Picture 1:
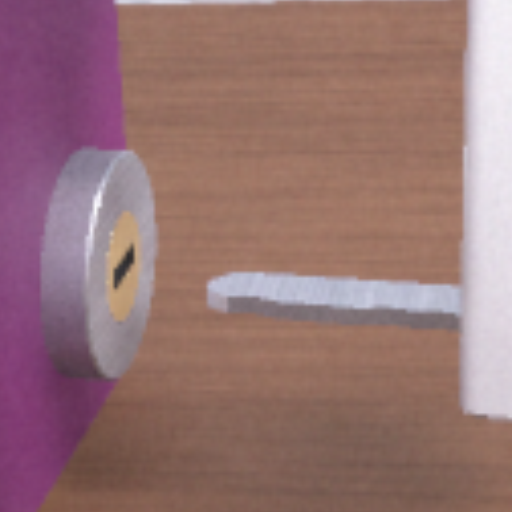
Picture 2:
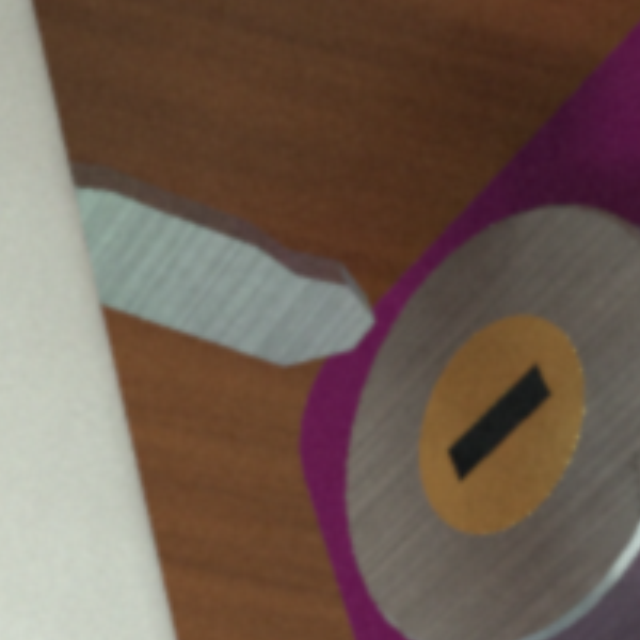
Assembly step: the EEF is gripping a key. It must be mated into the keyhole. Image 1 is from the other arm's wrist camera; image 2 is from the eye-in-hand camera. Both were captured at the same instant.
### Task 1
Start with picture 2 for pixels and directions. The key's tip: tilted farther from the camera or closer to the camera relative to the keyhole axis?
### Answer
closer

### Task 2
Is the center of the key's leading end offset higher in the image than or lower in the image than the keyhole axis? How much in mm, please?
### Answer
higher, 2.6 mm

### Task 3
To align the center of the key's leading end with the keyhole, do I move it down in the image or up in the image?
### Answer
down
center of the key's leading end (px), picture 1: (208,292)
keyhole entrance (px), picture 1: (123,266)
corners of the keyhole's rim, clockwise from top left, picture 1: (133,242), (134,262), (114,291), (112,271)
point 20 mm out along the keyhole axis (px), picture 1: (277,278)
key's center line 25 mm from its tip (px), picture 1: (409,306)
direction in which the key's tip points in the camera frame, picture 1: [-0.97, -0.07, 0.22]
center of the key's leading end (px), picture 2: (359,321)
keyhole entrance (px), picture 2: (498,423)
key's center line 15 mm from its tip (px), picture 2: (142,246)
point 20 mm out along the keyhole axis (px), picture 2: (232,316)
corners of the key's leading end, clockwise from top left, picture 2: (365,295), (375,321), (352,349), (343,322)
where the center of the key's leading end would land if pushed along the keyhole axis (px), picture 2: (509,383)
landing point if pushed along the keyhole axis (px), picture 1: (120,285)

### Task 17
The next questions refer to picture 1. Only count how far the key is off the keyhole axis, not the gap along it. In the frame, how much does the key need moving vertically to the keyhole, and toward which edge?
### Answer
2.4 mm, toward the top edge

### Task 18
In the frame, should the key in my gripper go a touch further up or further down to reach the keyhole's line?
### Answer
up
